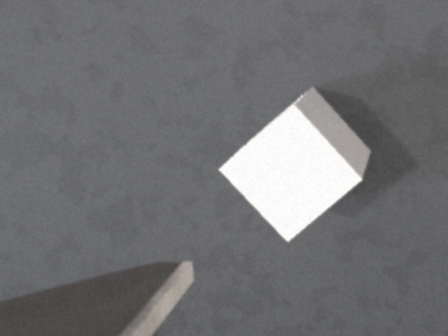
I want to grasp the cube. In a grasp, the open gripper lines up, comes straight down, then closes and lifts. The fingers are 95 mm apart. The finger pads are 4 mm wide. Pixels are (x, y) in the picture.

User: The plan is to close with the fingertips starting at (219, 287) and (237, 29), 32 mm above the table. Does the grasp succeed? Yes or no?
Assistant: No
